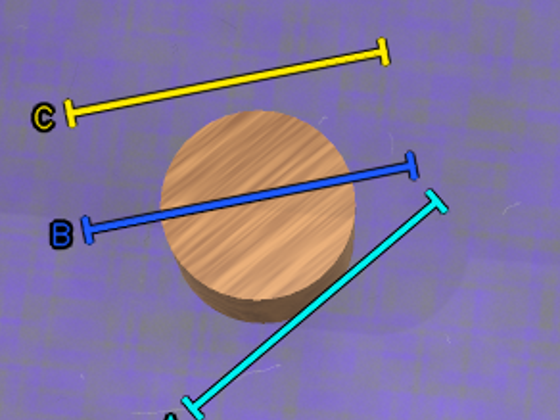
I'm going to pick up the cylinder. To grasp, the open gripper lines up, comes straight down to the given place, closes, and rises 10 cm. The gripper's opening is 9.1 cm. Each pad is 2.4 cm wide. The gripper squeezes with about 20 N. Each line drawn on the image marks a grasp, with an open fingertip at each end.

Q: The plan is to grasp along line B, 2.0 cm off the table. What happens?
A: It's held firmly, and lifts cleanly.
